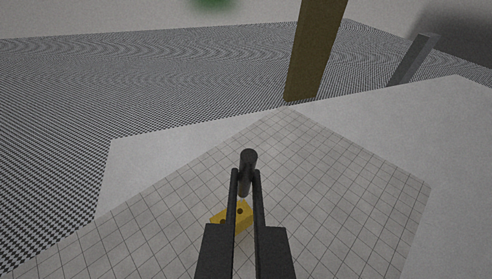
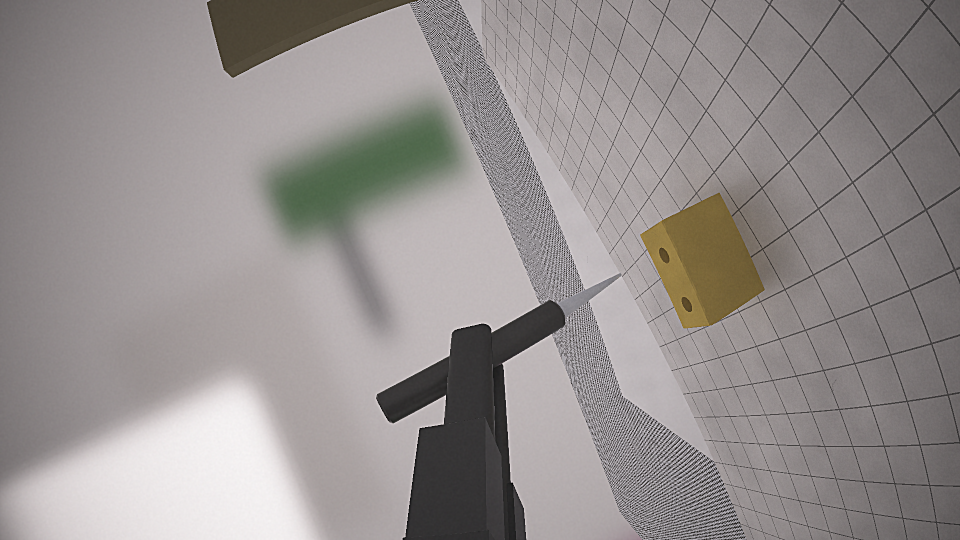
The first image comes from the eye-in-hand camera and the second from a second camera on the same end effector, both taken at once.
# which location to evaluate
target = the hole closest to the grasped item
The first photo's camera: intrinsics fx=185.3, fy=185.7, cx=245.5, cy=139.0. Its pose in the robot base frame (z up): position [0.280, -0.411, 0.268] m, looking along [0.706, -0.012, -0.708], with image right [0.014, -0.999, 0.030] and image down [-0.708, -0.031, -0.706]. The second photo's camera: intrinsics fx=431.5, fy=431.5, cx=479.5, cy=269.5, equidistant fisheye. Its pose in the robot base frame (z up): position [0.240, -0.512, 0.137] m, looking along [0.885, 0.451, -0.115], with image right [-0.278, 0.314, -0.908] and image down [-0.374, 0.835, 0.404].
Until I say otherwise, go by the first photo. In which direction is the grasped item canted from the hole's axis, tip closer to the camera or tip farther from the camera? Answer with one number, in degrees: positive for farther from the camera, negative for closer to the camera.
+11
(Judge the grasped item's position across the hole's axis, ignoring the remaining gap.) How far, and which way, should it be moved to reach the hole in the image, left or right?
1.3 mm left
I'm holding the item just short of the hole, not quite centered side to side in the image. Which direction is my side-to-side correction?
Leftward.
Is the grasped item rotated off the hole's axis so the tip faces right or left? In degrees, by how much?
Left, 2°
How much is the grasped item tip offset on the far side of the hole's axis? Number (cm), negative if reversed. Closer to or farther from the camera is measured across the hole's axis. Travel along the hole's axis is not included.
+0.04
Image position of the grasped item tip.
[241, 201]
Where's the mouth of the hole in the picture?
[239, 211]
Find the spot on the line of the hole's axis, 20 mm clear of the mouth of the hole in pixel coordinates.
[240, 203]
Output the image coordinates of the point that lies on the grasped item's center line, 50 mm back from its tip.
[243, 187]
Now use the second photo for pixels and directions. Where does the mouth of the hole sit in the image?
[664, 255]
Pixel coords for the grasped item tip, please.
[620, 274]
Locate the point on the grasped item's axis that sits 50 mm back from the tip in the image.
[527, 330]
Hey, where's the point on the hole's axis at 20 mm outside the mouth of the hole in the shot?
[629, 273]
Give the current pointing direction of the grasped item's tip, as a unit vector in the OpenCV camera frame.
[0.85, -0.43, 0.30]
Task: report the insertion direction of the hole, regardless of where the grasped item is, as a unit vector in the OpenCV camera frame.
[0.91, -0.40, 0.12]
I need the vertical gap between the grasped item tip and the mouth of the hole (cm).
2.43 cm
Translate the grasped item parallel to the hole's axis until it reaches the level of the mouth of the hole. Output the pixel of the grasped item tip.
[663, 252]
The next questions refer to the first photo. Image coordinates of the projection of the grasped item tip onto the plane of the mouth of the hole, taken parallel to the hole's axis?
[240, 210]
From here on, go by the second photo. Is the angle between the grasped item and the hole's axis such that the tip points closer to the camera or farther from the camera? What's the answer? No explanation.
Farther
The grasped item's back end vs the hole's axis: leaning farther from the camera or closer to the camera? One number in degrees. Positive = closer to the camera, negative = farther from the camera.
+10
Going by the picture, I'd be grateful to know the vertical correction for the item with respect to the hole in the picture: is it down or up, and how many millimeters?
Down, 1.3 mm
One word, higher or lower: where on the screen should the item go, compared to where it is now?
lower
